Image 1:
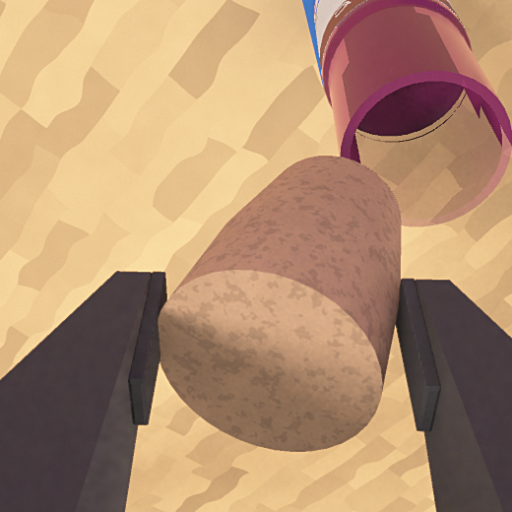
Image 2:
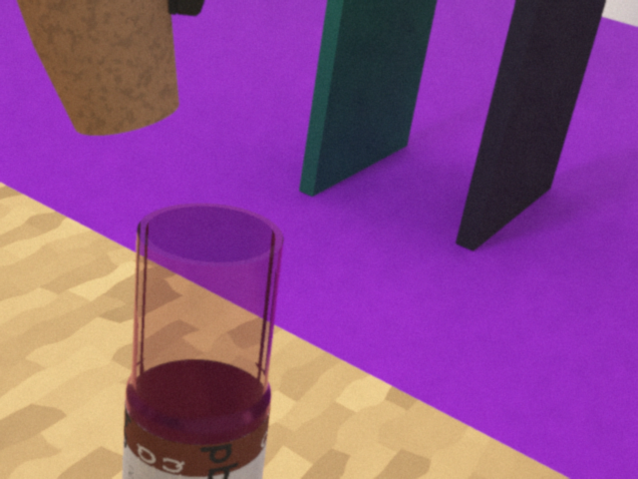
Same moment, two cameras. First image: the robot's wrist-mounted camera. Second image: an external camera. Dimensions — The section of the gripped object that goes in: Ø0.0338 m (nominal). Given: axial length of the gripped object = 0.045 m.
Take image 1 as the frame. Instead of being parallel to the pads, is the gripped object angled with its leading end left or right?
right
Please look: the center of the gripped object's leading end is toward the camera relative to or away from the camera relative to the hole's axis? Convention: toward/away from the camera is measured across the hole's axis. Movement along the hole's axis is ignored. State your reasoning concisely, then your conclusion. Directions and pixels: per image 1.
Image 1: leading end at (333, 217), hole at (425, 154)
Image 2: leading end at (127, 115), hole at (211, 232)
Let g be the gap along the axis, d the offset away from image 1's camera, and s the offset to the right in image 1
s ≈ -21.8 mm
In image 1 it looks 5.4 mm out along the axis: 0.48 g + 0.87 d + 0.11 s = 5.4
In image 2 it looks 28.0 mm out along the axis: 0.9 g - 0.41 d + 0.13 s = 28.0
Solving: g = 30.6 mm, d = -7.9 mm
=> toward
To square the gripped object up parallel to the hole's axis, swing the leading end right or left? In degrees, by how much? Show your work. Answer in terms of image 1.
Leading end at (333, 217)
30 mm back along its center line: (292, 308)
If it were straight, that would be at (343, 312)
The difference has a component of 49.5 px left
At about 5.99 px/mm, that's 49.5 / 5.99 = 8.3 mm
Its back end leans asin(8.3 / 30) = 16° that way, so its leading end points right
=> left, 16°
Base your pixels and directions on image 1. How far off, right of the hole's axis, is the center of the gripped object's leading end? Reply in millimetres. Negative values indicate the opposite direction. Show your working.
Leading end at (333, 217), hole at (425, 154)
Gap along the axis ≈ 30.6 mm
Pushed straight in, it lands at (324, 148)
Its miss has a component of 96.8 px left
Scale that way ≈ 4.43 px/mm
Offset = 96.8 / 4.43 = 21.9 mm
=> -21.9
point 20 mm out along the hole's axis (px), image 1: (440, 197)
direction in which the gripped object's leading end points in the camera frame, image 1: [0.28, -0.58, 0.77]
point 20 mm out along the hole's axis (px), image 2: (216, 163)
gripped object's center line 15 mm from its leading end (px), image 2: (111, 57)
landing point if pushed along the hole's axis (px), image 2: (123, 224)
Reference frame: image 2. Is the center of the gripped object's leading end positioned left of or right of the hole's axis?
left
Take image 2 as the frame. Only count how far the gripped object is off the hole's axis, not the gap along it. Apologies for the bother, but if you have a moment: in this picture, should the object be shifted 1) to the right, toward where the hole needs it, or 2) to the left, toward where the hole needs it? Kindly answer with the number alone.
1
